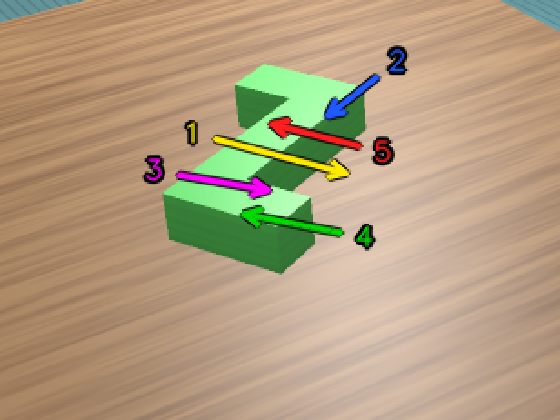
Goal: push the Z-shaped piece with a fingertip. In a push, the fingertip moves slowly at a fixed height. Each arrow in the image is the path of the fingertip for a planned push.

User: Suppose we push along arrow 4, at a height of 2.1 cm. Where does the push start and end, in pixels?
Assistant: From (340, 232) to (244, 214)

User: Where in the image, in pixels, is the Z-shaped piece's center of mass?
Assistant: (271, 159)

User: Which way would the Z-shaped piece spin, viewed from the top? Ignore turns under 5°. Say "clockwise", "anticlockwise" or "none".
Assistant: clockwise
